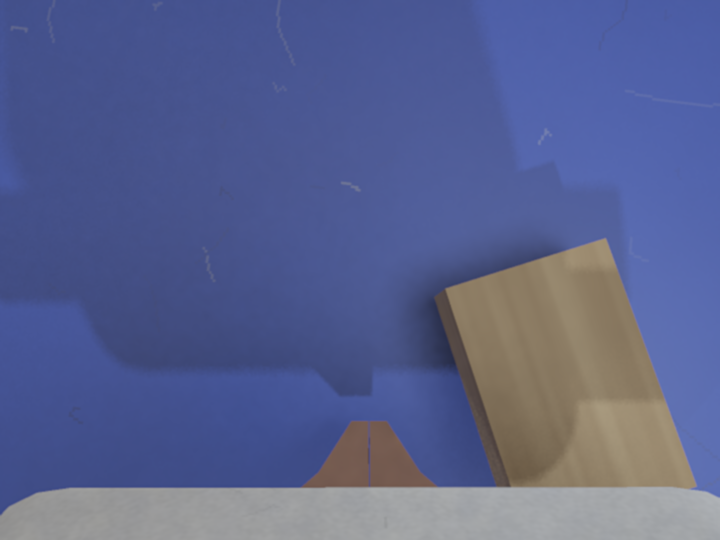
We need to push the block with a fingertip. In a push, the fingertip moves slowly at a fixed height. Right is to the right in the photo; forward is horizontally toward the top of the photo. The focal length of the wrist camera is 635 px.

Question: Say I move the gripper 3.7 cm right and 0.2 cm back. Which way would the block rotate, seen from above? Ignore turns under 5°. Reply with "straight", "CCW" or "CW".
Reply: CCW

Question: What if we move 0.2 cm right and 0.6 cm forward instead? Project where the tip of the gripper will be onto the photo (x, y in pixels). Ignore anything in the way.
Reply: [378, 408]

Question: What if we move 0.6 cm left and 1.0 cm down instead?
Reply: [342, 434]
